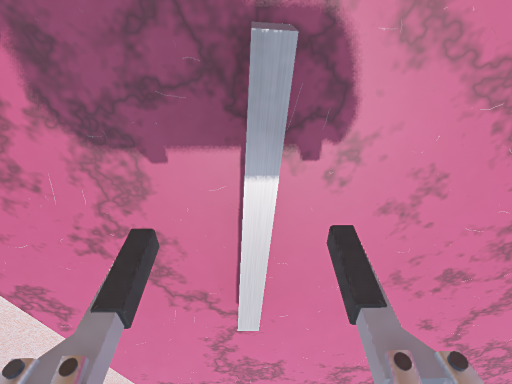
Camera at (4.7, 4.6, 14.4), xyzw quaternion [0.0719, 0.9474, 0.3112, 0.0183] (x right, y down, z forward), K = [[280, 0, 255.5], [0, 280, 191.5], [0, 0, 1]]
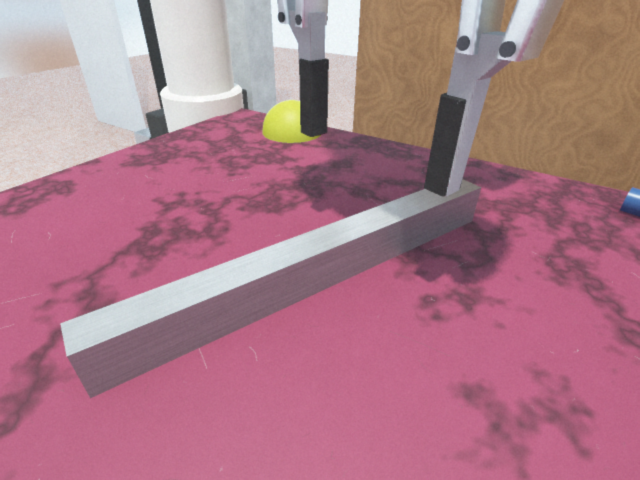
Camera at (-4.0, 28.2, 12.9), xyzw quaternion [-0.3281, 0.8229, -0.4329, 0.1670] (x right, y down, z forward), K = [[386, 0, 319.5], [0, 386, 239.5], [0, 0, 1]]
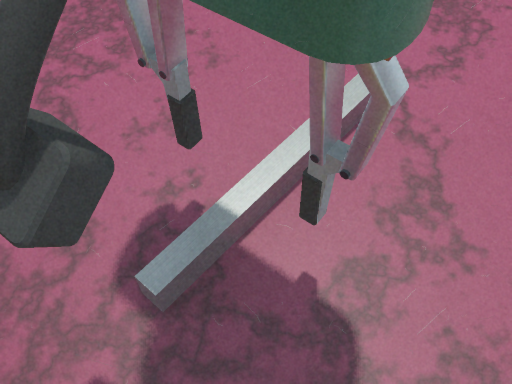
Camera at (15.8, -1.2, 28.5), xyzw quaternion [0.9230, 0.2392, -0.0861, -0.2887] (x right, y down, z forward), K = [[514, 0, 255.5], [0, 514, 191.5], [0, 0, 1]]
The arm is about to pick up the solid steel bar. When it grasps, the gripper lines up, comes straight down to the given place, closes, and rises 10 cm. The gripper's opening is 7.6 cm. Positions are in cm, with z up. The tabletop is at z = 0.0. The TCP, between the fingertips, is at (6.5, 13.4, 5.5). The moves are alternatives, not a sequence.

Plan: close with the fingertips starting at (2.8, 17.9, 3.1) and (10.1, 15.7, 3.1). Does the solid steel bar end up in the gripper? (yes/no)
no

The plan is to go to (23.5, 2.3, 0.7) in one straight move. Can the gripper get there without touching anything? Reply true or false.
false

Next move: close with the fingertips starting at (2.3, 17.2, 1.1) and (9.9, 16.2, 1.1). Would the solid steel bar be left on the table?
No.
